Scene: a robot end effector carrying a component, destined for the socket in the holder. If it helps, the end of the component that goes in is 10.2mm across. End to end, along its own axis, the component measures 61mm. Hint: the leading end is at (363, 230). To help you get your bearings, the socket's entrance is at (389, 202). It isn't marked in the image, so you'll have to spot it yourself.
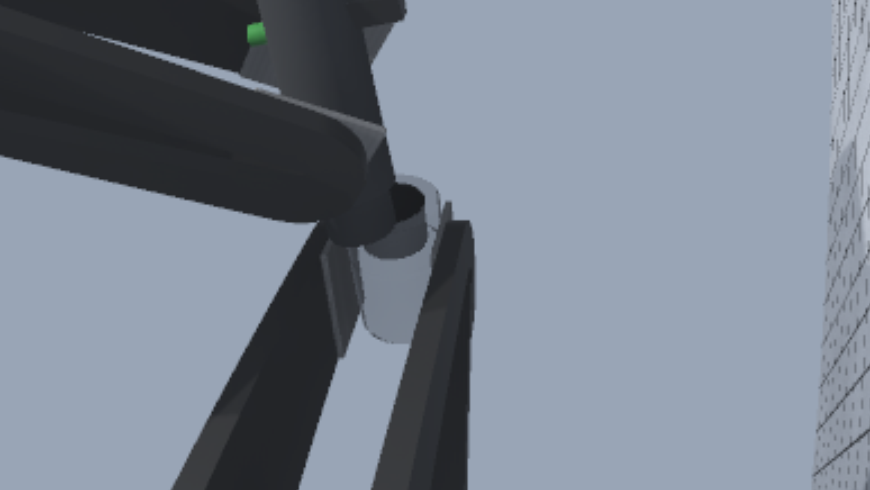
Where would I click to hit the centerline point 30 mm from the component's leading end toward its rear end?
(314, 34)

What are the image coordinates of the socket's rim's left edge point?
(356, 208)

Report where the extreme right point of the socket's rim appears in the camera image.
(423, 197)

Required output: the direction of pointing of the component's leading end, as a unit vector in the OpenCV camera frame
[0.12, 0.85, 0.51]

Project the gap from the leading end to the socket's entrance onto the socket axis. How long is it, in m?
0.0021 m

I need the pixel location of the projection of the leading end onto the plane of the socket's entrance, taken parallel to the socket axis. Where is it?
(365, 241)

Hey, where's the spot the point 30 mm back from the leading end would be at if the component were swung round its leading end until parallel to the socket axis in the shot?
(332, 44)

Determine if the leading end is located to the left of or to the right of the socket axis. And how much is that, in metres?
Left, 0.0047 m

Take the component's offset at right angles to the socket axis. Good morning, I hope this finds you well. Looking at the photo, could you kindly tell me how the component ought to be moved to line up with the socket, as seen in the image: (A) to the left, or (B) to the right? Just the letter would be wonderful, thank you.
B

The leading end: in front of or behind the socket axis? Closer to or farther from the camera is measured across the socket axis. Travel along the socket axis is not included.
In front

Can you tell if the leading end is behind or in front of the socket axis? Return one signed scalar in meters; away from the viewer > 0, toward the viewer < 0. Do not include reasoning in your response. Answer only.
-0.0086

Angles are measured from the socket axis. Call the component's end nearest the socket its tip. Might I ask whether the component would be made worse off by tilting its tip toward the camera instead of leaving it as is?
Yes

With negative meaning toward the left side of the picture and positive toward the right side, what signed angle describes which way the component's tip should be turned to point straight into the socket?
-4°

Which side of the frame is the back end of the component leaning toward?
Left
